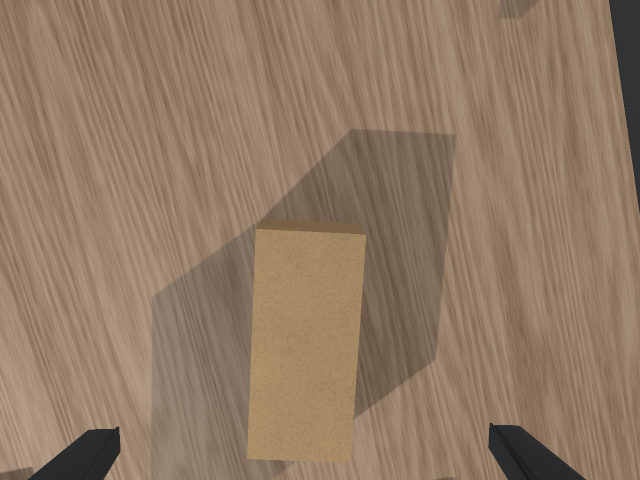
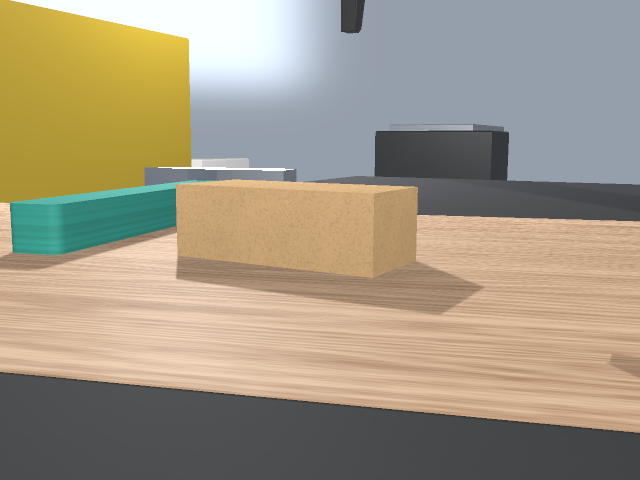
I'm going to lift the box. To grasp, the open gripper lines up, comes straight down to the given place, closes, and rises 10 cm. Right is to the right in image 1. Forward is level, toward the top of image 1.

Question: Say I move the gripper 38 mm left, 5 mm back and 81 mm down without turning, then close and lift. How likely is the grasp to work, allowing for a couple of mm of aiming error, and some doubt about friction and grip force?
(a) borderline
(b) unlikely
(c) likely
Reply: b

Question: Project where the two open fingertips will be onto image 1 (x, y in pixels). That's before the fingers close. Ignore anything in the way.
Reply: (89, 345) and (325, 344)
